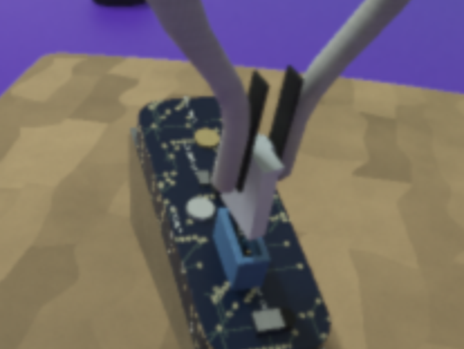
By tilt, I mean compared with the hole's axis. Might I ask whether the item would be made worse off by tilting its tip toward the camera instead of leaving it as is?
No
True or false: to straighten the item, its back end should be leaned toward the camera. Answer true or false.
false
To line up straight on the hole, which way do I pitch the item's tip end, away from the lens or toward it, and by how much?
Toward the lens, 4°
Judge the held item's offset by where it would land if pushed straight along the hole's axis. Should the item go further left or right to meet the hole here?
right
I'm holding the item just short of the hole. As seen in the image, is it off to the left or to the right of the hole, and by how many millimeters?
To the left, 1.5 mm
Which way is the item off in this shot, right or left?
It's off to the left.
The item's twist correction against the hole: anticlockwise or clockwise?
The twist correction is clockwise.
